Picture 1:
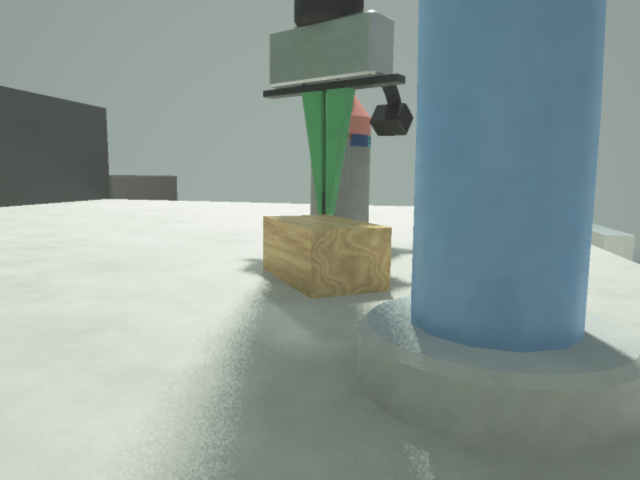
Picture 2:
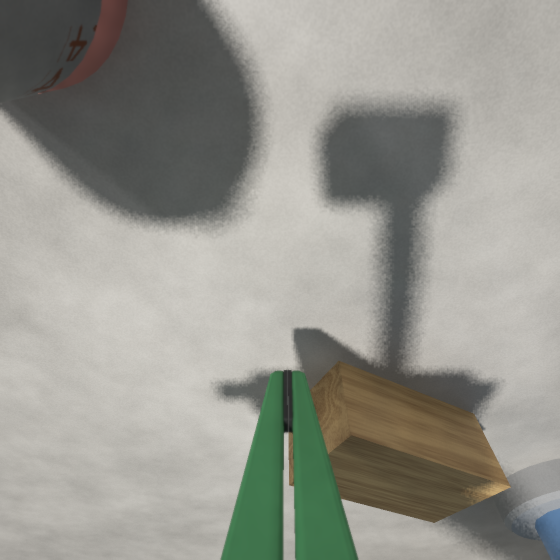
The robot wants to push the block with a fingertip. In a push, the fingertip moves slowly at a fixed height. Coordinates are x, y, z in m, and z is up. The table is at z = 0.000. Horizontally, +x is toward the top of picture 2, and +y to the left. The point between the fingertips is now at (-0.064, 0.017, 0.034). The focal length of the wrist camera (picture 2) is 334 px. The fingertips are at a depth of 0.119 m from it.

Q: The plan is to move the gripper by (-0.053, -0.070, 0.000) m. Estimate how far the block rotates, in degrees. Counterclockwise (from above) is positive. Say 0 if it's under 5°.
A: 0
